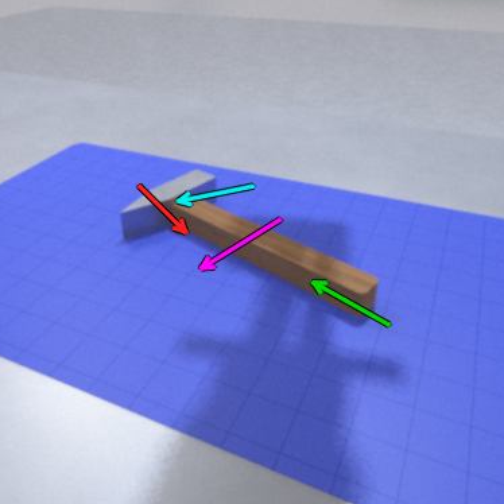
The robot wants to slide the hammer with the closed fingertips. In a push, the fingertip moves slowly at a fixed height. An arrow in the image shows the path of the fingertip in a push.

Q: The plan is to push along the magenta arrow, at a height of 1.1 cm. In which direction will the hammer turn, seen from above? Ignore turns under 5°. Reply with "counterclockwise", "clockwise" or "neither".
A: clockwise
